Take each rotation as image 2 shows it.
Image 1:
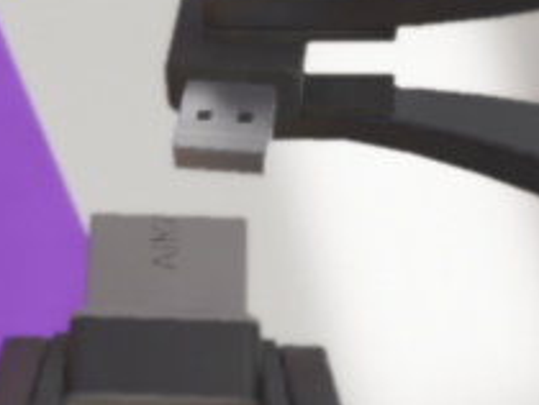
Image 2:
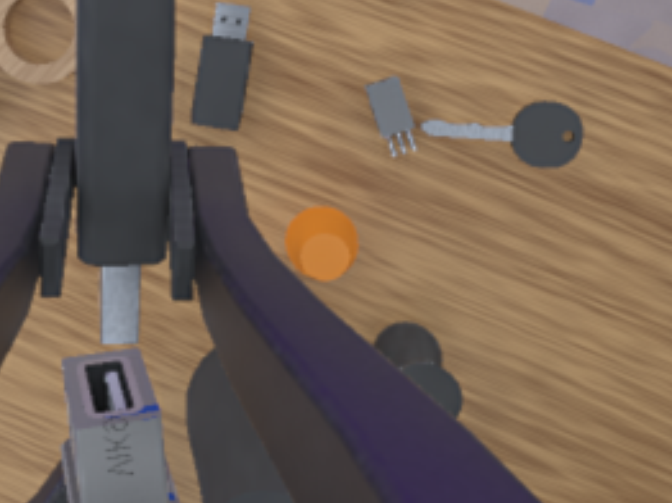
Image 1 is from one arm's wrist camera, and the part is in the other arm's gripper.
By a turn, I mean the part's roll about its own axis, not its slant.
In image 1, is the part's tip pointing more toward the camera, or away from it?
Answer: Toward
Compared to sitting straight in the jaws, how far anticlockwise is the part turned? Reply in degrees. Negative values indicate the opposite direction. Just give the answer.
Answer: 4
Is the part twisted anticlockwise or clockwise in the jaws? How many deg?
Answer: Anticlockwise, 4°
